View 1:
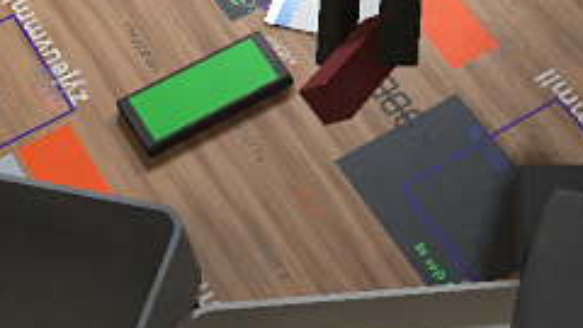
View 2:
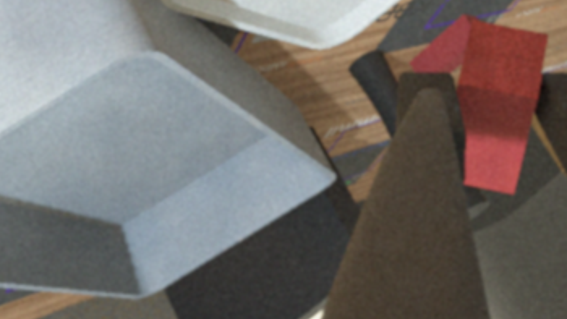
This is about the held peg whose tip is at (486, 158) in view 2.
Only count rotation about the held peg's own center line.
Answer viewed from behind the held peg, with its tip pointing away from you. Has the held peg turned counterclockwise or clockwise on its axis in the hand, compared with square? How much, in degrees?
Clockwise, 12.9°
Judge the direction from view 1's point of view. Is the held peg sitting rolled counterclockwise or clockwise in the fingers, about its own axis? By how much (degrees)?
Counterclockwise, 12.9°
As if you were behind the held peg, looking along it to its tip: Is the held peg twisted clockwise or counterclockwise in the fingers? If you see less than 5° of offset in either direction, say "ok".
Clockwise
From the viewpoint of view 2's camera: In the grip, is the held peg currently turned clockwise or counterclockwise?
Clockwise
